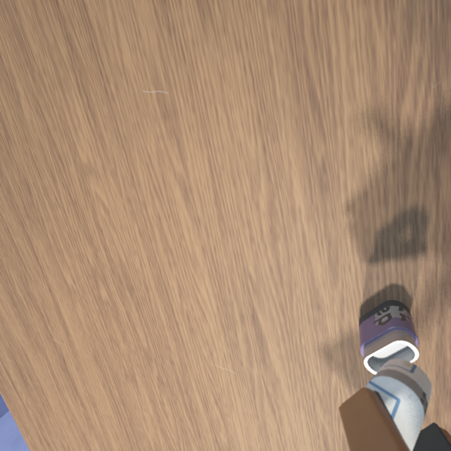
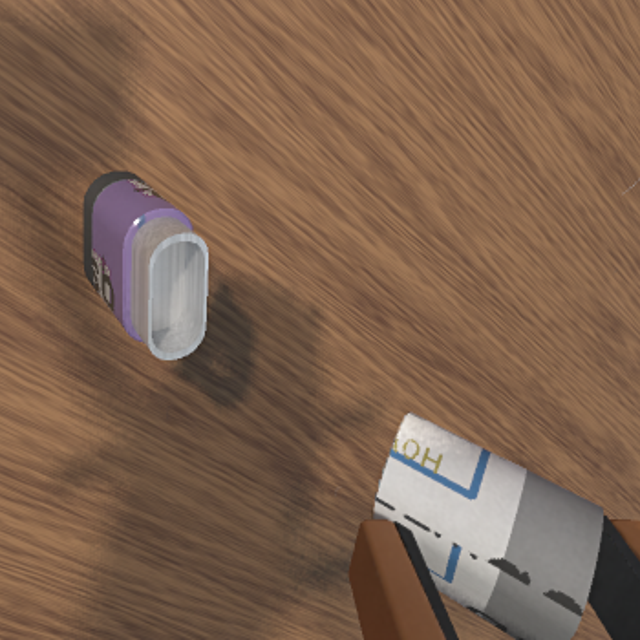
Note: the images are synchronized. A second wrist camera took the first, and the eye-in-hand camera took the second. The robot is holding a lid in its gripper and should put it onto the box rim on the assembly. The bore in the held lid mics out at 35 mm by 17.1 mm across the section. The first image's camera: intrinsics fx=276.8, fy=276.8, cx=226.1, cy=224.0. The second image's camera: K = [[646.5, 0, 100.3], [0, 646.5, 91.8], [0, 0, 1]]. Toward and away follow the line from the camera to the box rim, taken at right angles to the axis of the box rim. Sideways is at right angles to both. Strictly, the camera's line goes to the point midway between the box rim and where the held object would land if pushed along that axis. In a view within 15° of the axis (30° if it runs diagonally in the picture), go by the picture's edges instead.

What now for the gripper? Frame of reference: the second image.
Tilt the lid's back end 18.3 deg left and 24.7 deg closer to the camera, pivoting on its leading end. Roll it 30.3 deg clockwise, as seen from its back end. Move the lid 4.9 mm left and 22.9 mm closer to the camera. Then slide it straight on.
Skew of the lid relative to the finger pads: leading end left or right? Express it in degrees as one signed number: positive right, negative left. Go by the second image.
-50.2
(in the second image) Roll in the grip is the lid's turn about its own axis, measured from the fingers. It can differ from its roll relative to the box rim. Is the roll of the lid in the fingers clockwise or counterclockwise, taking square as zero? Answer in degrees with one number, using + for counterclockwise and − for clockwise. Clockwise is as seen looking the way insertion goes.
25.4
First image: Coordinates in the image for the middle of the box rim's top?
(390,358)
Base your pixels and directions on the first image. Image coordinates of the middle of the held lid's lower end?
(398,400)
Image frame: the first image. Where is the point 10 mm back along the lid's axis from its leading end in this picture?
(393,408)
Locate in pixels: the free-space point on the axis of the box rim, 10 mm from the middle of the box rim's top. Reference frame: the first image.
(392,370)
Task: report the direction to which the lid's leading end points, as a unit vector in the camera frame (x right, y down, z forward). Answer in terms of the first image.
[0.65, 0.13, 0.75]
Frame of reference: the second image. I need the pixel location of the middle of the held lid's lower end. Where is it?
(390,482)
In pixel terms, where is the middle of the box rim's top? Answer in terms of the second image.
(178,297)
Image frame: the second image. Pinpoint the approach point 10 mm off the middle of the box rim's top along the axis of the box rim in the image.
(197,318)
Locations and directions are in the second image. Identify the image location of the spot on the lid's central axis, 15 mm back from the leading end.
(478,531)
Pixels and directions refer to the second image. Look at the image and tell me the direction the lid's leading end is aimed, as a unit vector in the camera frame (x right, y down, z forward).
[-0.77, -0.23, 0.60]
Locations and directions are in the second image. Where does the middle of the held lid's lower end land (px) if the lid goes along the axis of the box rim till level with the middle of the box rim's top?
(240,333)
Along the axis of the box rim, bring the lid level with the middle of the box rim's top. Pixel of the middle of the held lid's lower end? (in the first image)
(385,327)
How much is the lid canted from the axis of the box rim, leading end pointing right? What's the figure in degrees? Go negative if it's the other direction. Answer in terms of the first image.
12.5
